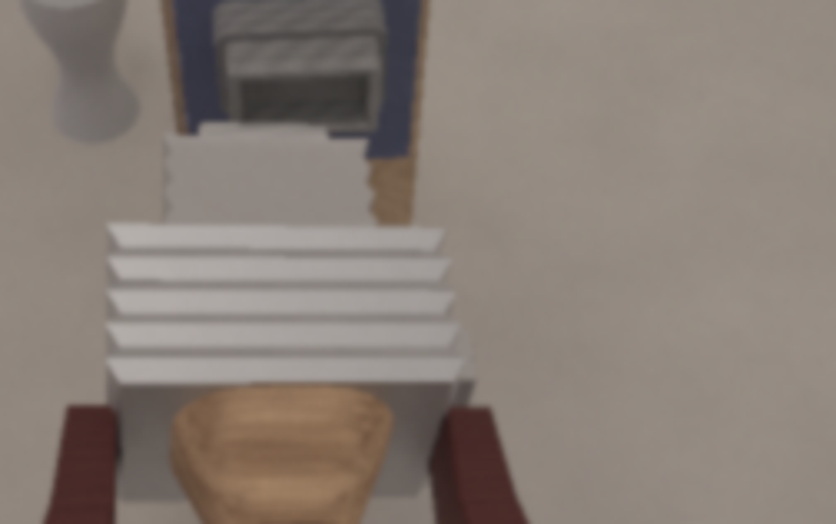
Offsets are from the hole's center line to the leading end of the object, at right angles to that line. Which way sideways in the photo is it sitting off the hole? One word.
left
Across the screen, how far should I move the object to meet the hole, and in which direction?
9 mm to the right
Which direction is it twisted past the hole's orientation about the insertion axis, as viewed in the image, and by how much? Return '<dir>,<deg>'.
clockwise,5.8
